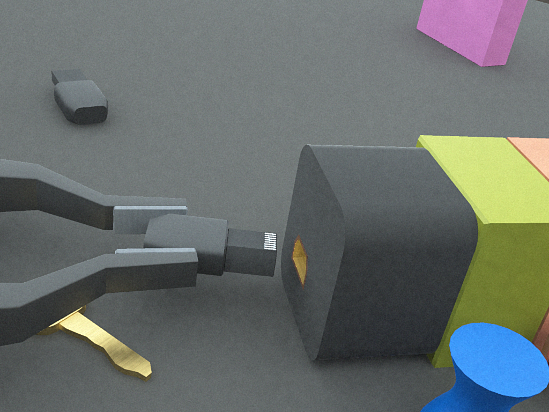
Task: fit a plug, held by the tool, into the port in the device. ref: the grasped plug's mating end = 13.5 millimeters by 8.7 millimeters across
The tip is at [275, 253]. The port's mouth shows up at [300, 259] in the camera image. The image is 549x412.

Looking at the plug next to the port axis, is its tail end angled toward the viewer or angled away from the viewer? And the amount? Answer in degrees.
10 deg away

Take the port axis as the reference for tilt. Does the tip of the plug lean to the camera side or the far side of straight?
It leans to the camera side, by 10°.

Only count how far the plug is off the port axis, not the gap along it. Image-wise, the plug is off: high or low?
High

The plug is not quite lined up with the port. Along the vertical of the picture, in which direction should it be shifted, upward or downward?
Downward

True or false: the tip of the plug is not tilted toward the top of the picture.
True

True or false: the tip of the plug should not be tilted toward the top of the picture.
False

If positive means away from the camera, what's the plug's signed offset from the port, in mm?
+4 mm

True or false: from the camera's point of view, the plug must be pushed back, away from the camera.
False

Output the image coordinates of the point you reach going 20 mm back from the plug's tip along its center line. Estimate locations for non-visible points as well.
[213, 246]

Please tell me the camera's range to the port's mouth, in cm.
21.9 cm

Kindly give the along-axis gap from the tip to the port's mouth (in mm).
7

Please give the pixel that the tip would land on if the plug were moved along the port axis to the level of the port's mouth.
[296, 252]

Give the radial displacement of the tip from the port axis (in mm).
5
